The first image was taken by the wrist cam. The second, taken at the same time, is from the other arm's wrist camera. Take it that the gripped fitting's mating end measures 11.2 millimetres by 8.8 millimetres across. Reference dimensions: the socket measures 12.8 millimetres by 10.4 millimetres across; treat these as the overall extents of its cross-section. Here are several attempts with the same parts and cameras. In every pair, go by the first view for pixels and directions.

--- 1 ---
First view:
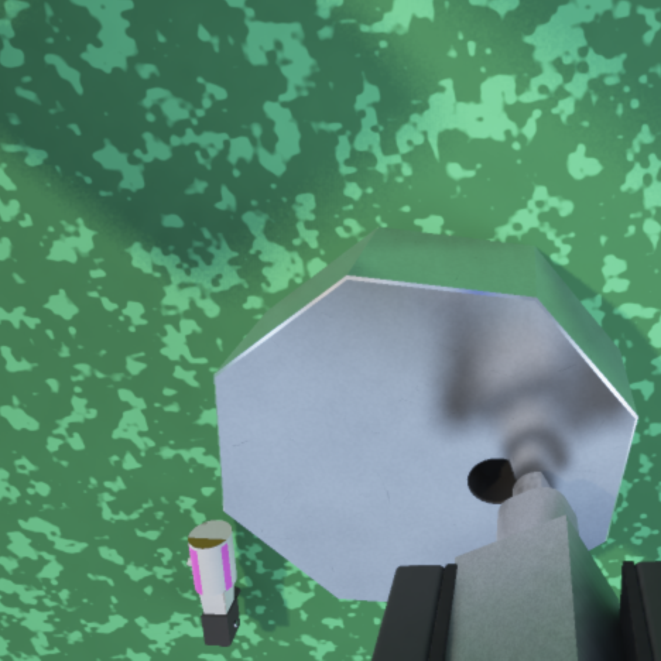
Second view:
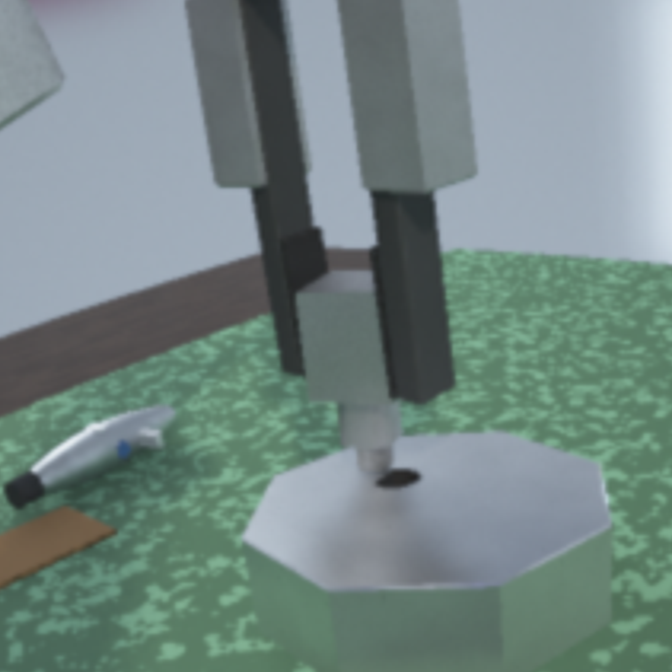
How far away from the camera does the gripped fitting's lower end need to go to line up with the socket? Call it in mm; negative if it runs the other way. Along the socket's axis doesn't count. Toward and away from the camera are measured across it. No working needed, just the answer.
-0.9
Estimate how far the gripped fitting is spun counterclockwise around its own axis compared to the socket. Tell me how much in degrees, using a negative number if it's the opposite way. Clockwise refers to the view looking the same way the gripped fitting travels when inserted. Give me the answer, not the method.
11.2
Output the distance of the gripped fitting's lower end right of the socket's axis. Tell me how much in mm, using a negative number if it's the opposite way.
9.2
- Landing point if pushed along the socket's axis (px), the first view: (537, 484)

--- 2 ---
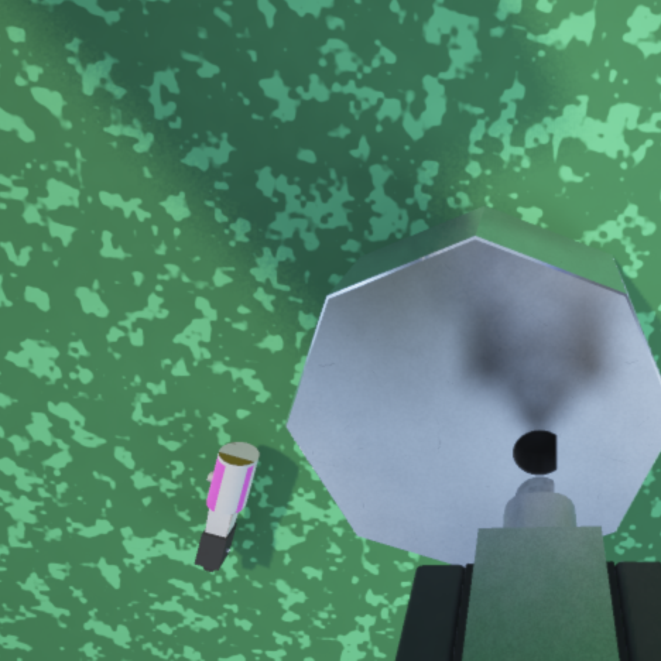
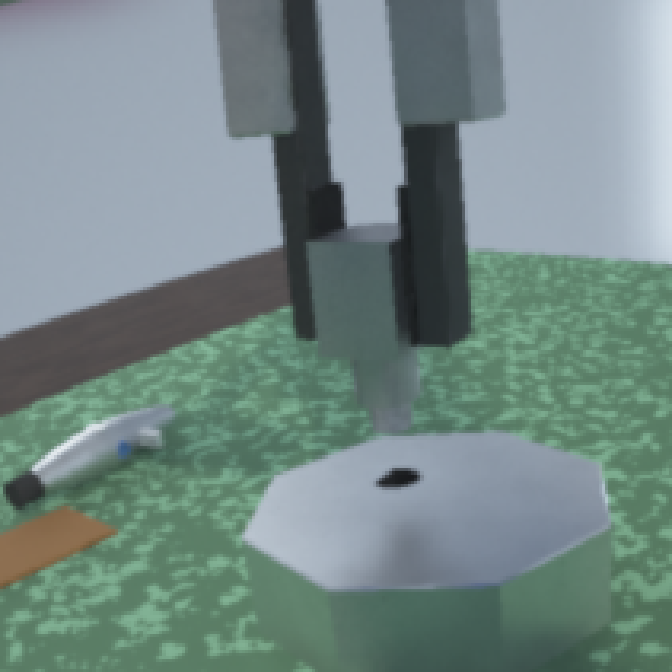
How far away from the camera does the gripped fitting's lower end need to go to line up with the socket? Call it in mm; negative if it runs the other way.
0.0
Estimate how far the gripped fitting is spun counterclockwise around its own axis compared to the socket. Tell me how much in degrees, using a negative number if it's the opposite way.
0.0
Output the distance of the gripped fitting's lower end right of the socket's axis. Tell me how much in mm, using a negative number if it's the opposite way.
0.0
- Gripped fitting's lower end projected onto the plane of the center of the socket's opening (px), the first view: (539, 452)

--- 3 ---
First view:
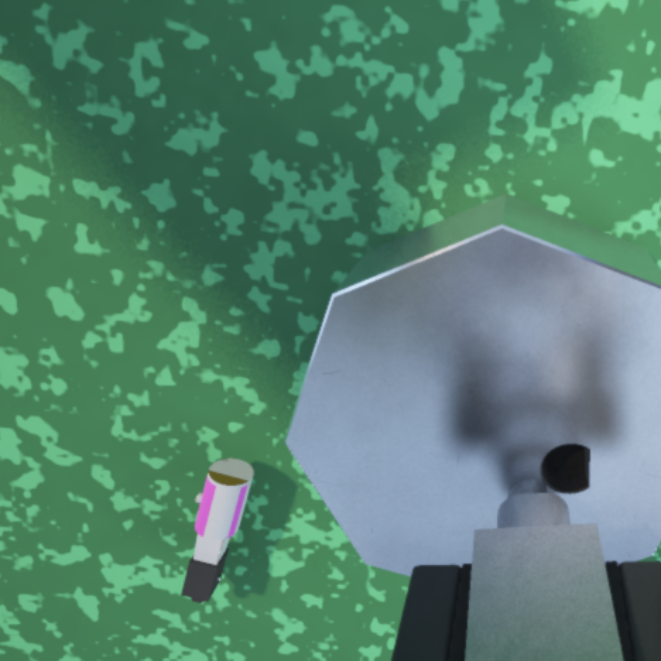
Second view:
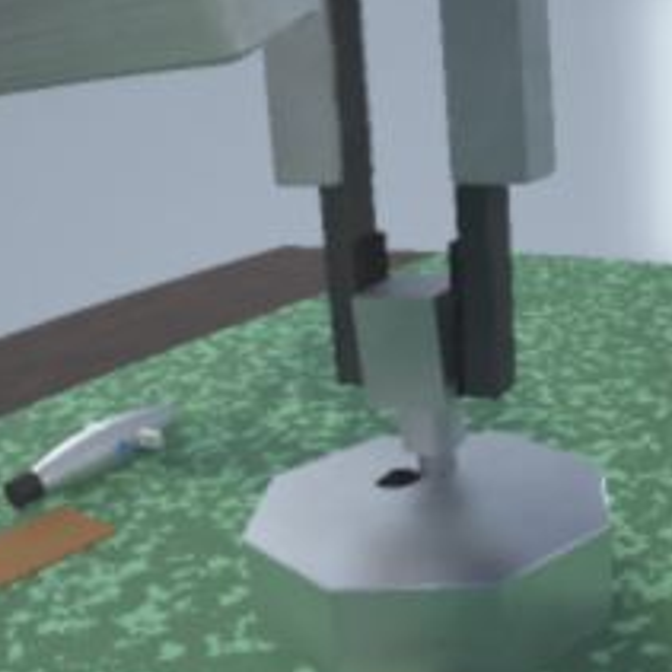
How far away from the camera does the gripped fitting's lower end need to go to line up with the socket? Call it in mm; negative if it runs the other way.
-7.0
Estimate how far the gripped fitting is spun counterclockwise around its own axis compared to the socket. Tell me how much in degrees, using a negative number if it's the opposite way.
0.0
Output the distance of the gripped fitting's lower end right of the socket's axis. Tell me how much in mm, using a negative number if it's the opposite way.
-9.0
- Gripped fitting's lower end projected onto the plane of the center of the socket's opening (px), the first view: (531, 497)
